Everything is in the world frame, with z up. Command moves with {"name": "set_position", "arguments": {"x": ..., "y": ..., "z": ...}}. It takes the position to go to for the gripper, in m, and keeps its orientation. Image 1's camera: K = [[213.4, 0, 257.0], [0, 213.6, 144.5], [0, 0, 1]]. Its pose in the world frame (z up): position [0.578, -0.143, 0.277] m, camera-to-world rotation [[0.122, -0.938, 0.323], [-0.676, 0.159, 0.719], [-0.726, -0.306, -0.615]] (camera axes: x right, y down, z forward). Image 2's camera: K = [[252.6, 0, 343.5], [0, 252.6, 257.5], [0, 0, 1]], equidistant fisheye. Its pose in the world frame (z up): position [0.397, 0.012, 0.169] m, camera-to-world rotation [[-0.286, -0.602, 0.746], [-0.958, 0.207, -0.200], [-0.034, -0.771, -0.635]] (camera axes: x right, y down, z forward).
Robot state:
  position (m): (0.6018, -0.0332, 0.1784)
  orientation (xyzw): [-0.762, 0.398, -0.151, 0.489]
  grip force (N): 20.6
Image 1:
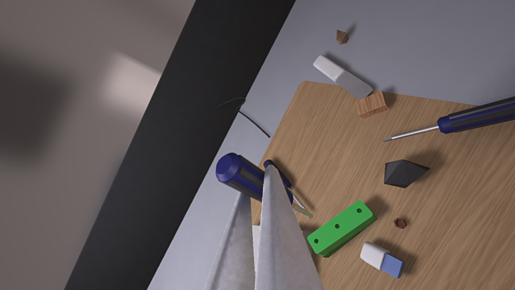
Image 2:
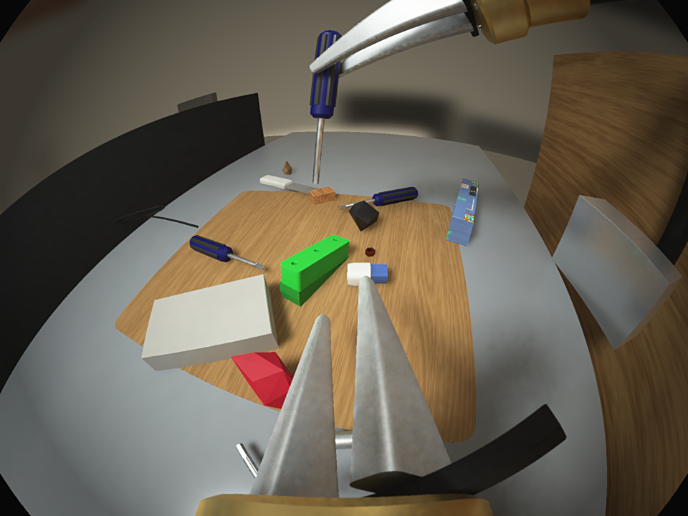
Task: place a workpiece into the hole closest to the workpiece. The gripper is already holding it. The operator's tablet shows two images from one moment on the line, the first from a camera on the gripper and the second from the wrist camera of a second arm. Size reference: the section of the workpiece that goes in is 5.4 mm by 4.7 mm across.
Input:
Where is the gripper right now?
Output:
(0.6018, -0.0332, 0.1784)
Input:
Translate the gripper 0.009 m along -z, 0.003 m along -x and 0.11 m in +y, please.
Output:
{"name": "set_position", "arguments": {"x": 0.5988, "y": 0.0768, "z": 0.1694}}
